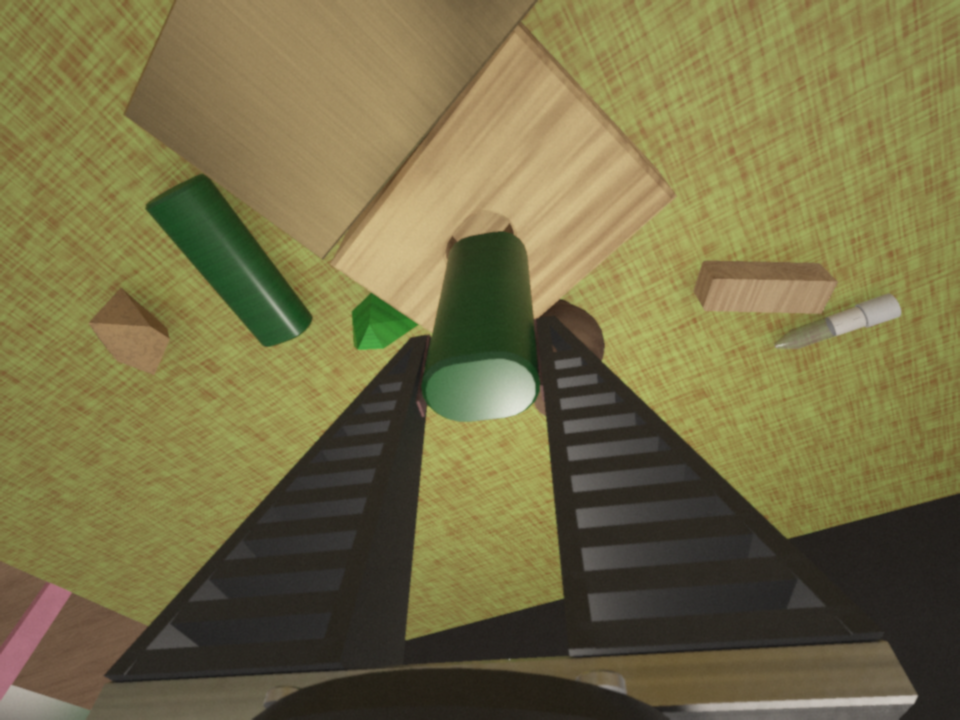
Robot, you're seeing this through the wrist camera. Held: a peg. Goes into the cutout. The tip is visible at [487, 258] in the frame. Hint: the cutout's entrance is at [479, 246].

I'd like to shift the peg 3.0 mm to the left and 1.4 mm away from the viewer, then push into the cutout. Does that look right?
No. Swing the peg's tail end 3.7 degrees away from the viewer, pivoting on its tip. Turn it 37.9 degrees anticlockwise, as seen from its tail end. Then make that move, and guide it straight in.
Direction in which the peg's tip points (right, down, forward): [0.04, -0.58, 0.81]
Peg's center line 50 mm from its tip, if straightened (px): [485, 351]
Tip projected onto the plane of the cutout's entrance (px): [488, 243]
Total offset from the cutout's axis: 3.3 mm
